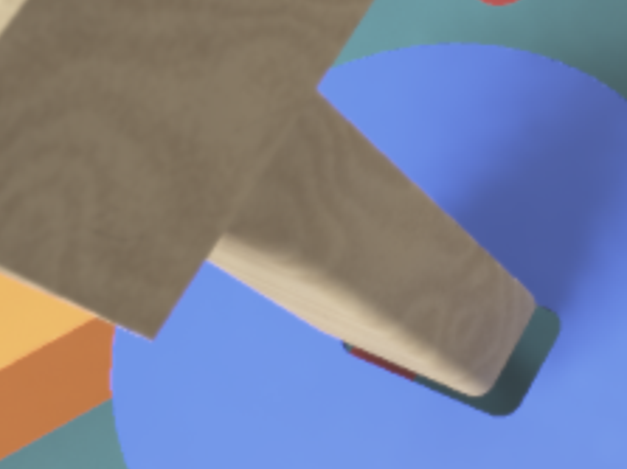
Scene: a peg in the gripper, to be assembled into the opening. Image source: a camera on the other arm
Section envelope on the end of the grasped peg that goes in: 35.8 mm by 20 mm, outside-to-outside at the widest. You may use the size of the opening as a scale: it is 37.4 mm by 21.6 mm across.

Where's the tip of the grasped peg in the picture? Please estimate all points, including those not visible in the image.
(425, 311)

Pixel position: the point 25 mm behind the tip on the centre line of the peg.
(364, 265)

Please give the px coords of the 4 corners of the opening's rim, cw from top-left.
(394, 244), (569, 316), (510, 424), (332, 347)

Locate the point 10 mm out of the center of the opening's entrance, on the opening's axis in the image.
(430, 316)

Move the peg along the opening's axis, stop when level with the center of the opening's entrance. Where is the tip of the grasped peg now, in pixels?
(454, 334)

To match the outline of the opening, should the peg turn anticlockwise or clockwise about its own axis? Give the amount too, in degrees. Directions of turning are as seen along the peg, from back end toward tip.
0°

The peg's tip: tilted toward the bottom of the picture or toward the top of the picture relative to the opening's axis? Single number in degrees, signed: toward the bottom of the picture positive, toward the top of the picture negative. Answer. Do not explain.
0

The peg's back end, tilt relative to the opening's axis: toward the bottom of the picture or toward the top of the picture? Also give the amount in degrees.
0°

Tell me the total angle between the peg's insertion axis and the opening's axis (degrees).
0

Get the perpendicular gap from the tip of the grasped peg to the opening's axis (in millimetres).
0.8
